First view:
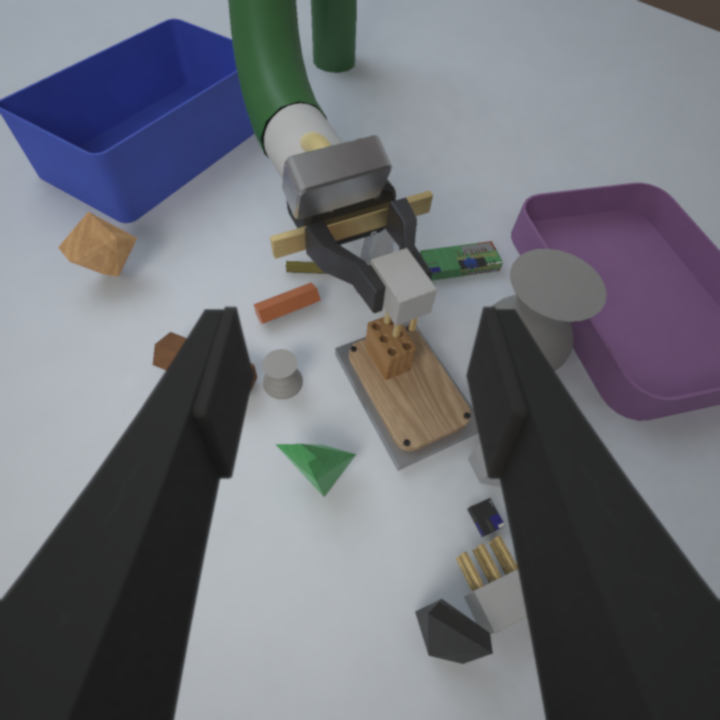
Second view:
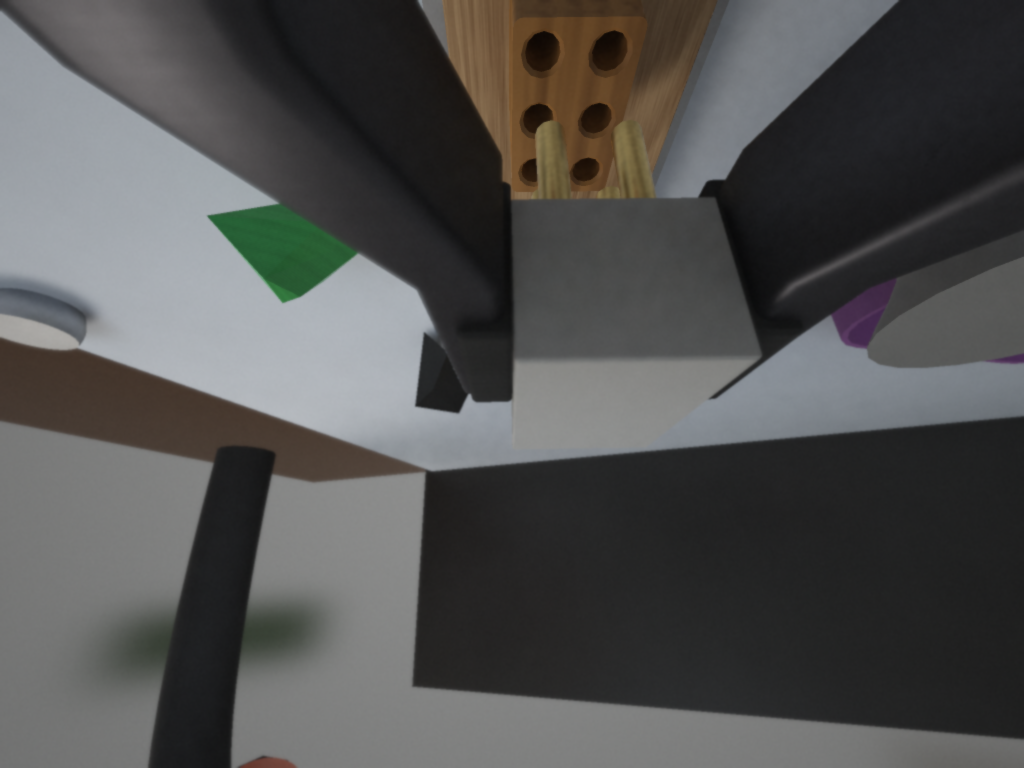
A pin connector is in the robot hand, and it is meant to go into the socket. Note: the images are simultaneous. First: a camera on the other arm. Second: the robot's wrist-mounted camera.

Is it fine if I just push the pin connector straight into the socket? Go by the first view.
Yes. It's lined up and straight, so guide it straight in.

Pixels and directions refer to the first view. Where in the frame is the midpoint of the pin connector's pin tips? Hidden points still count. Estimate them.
(395,318)

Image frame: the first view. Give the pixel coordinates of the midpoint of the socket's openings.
(391,335)

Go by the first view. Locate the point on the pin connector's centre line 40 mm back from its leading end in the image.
(403,277)

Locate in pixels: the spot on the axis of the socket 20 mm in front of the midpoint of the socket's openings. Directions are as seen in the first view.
(395,318)

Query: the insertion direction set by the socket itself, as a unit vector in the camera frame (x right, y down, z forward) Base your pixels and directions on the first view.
[-0.05, 0.54, 0.84]

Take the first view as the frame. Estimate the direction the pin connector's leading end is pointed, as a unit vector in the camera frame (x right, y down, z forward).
[-0.05, 0.54, 0.84]

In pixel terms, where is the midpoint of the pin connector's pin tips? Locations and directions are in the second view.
(576,197)

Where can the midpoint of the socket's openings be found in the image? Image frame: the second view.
(567,121)

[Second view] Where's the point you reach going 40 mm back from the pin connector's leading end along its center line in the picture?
(598,398)

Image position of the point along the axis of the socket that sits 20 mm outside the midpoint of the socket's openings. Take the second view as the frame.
(576,192)

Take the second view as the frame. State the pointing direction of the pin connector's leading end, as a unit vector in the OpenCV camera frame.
[-0.02, -0.92, 0.40]

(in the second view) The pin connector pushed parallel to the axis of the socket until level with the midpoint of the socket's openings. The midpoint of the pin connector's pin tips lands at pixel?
(567,123)

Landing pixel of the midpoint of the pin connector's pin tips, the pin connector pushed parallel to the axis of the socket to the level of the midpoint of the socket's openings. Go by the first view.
(392,336)
